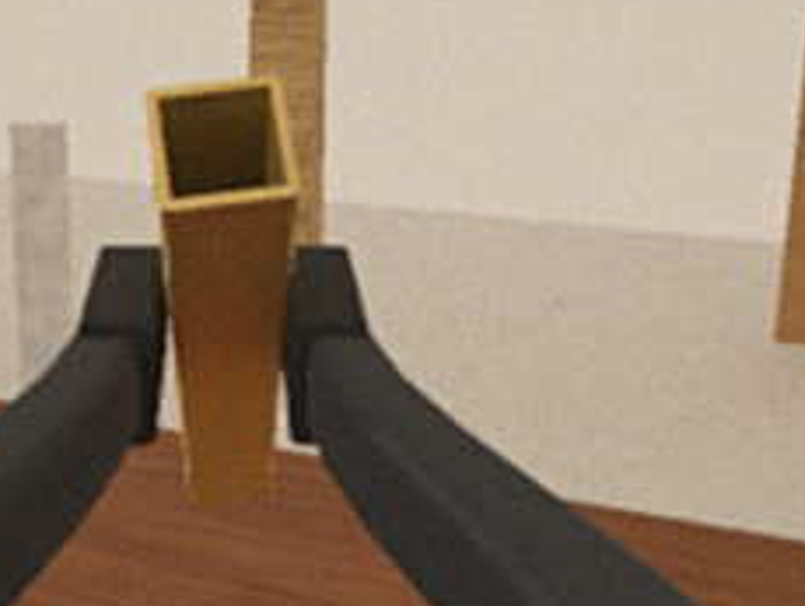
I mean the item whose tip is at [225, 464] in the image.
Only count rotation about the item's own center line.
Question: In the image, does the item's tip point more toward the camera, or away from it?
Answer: away

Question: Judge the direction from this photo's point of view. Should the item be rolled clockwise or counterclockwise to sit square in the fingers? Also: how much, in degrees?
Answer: clockwise, 8 degrees

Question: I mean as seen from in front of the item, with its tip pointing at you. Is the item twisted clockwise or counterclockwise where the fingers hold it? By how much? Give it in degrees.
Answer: clockwise, 8 degrees
